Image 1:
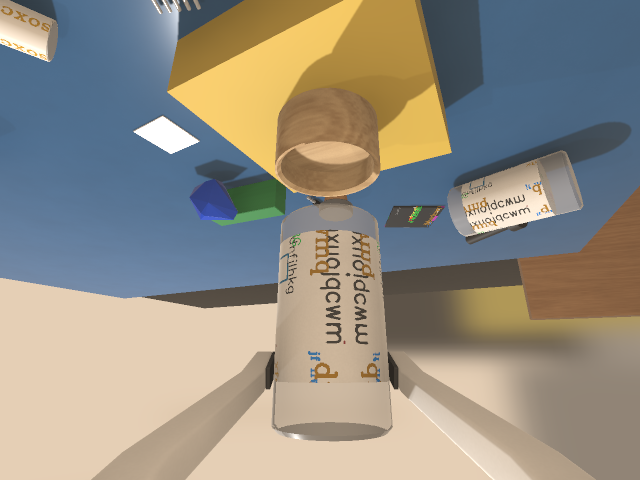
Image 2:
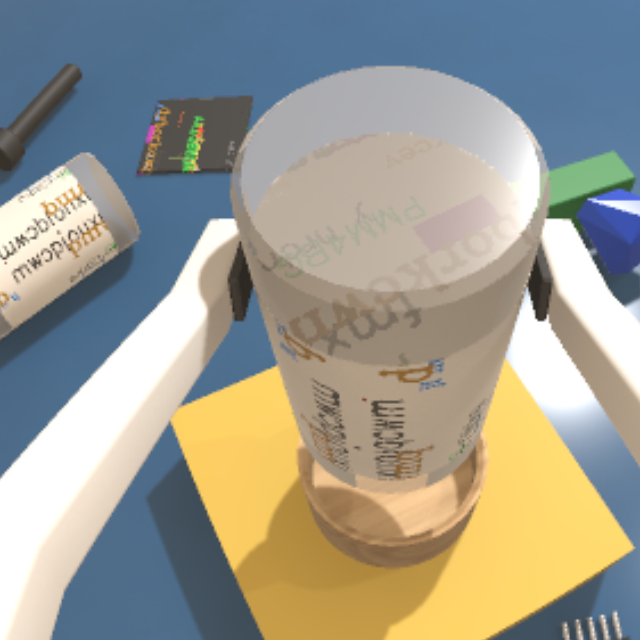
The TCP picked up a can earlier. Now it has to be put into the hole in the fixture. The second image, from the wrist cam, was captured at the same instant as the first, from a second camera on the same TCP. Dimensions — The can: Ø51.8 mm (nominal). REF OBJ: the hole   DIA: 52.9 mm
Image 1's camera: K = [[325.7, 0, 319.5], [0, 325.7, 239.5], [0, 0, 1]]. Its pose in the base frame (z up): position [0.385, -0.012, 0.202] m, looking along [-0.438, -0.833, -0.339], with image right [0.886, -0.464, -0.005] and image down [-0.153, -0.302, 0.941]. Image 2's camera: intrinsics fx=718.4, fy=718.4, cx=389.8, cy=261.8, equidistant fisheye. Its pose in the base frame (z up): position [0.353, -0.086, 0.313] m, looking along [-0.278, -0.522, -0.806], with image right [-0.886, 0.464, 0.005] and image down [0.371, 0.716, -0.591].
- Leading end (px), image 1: [329, 224]
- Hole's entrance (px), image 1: [327, 172]
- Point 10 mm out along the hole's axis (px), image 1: [327, 188]
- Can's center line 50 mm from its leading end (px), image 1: [330, 318]
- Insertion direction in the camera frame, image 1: [0.00, -0.94, 0.34]
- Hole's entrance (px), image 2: [392, 453]
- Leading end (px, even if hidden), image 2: [390, 405]
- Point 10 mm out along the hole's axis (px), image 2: [393, 441]
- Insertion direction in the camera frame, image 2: [0.00, 0.59, 0.81]
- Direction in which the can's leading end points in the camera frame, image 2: [0.00, 0.56, 0.83]
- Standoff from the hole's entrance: 30.5 mm
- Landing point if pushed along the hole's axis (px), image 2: [389, 445]
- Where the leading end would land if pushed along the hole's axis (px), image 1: [329, 175]
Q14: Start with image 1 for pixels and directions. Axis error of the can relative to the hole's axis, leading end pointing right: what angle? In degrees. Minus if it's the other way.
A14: -0.3
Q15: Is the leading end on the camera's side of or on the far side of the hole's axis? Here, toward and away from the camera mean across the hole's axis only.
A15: Far side
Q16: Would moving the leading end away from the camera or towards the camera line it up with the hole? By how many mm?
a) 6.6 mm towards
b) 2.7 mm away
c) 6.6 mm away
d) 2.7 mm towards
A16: d
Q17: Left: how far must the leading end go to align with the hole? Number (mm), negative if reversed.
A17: 0.9
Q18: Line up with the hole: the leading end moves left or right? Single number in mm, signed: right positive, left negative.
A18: -0.9
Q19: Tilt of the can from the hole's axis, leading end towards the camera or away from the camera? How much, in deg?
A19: Away, 2.1°
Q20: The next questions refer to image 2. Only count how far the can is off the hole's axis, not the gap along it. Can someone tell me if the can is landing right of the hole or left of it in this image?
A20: It's landing left of it.
